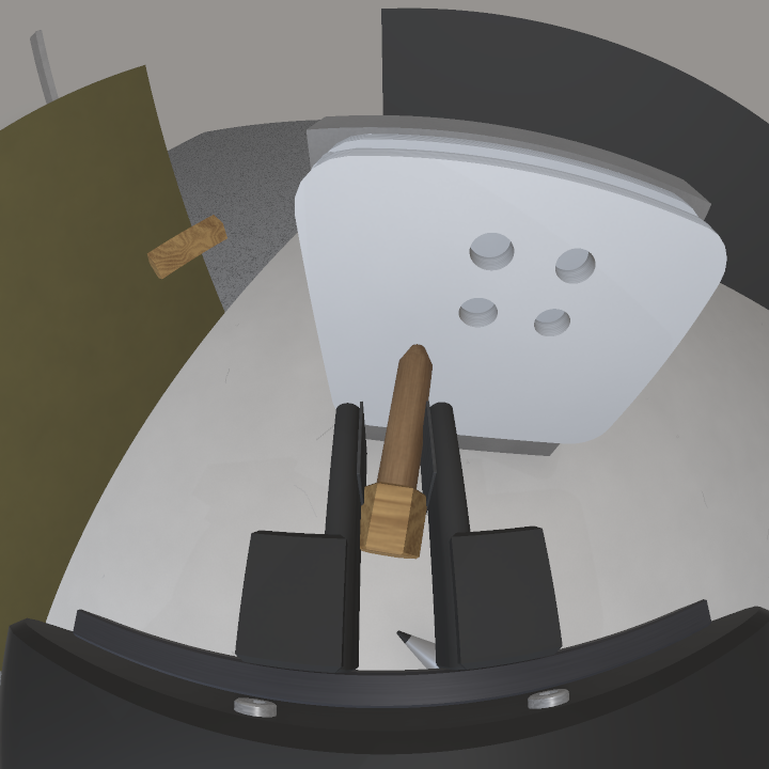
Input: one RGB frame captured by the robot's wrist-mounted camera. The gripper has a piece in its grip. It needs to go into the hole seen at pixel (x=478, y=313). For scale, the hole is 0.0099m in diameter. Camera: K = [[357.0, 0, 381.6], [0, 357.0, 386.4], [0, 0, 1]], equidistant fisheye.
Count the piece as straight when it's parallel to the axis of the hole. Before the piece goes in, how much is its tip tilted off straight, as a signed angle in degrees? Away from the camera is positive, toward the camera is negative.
-5°

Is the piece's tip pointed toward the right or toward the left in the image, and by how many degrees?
Toward the right, 3°

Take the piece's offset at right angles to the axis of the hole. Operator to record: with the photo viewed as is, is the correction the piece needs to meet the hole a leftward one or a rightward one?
Rightward

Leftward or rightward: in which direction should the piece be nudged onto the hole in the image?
Rightward

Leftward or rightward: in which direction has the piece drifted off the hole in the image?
Leftward

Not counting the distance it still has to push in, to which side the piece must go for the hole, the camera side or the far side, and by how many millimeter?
To the camera side, 8 mm.

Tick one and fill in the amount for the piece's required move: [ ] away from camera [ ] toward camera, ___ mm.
Toward camera, 8 mm

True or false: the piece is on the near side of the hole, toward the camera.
False
